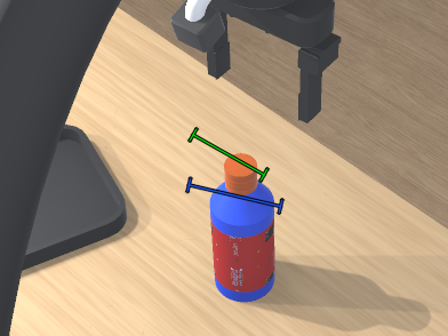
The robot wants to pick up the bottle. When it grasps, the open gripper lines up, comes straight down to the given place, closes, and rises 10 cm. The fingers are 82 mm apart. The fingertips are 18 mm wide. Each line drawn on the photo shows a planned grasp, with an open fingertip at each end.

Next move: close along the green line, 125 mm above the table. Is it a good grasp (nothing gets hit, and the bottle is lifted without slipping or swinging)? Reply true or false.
false
